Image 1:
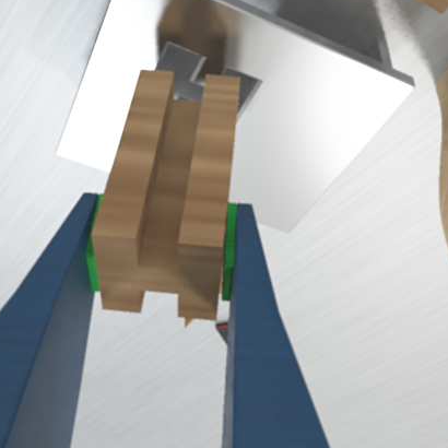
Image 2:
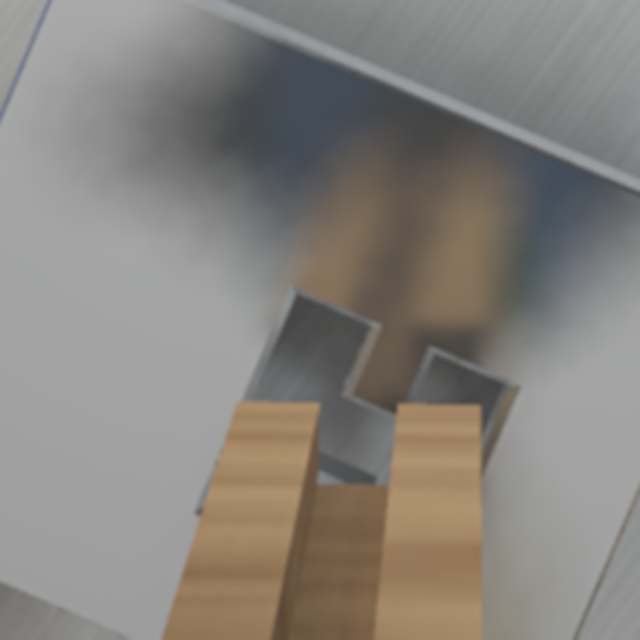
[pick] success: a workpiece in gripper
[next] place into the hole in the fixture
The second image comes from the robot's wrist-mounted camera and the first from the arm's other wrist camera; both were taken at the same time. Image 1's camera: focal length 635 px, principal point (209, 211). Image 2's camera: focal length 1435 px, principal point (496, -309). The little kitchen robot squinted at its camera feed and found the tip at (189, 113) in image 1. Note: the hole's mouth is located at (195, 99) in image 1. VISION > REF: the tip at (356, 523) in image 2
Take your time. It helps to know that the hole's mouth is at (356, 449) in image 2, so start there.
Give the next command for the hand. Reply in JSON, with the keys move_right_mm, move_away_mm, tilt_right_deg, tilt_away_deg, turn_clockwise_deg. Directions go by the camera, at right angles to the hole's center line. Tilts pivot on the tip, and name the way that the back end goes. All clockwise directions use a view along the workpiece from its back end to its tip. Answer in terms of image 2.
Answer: {"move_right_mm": -1.3, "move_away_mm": -2.0, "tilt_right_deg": -2, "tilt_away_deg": 0, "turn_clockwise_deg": 22}

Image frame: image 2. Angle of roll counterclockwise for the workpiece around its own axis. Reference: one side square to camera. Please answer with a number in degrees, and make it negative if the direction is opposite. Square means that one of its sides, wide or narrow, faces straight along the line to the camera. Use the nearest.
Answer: 6
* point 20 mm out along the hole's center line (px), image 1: (188, 156)
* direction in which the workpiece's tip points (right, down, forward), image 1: [0.09, -0.73, 0.68]
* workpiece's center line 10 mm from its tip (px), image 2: (346, 596)
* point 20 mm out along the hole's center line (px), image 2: (328, 583)
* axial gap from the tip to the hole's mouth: 8.0 mm
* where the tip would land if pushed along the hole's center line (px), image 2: (366, 473)
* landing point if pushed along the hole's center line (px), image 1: (191, 91)

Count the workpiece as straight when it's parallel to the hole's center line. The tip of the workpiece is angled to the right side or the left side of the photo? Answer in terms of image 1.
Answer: It is angled to the right side.

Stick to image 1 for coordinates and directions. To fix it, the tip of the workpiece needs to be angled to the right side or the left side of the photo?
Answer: It needs to be angled to the left side.

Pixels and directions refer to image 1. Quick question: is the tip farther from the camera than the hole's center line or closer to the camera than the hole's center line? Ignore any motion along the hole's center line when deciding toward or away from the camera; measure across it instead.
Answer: closer

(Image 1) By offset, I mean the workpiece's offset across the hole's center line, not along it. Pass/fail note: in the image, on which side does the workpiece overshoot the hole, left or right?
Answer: Left

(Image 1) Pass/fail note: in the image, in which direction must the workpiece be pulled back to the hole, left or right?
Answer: Right
